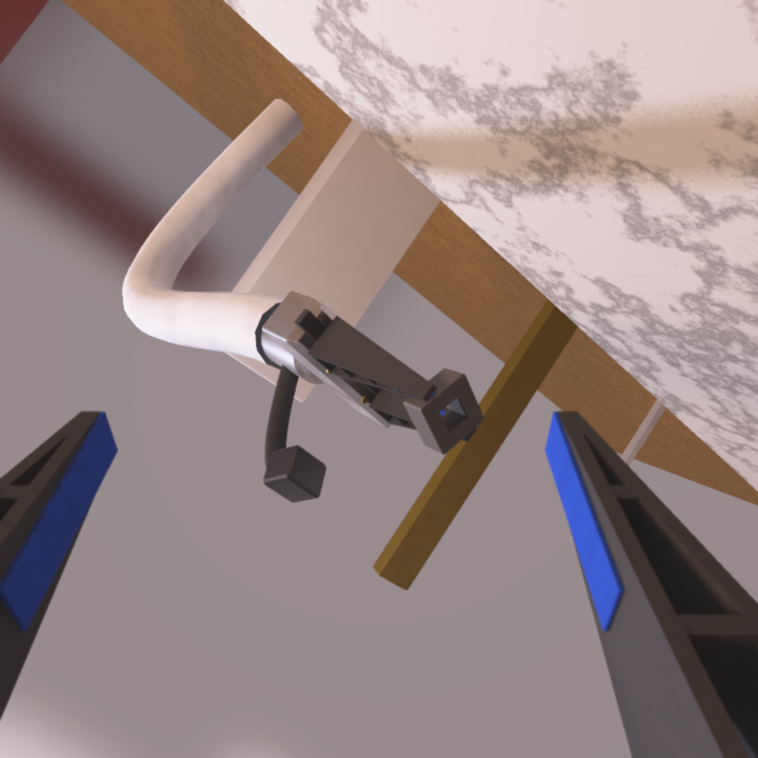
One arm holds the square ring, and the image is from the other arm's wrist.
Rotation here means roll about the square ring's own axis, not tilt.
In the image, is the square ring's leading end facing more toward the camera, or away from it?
toward

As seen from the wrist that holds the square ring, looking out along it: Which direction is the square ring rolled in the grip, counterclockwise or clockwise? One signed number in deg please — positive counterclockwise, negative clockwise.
19
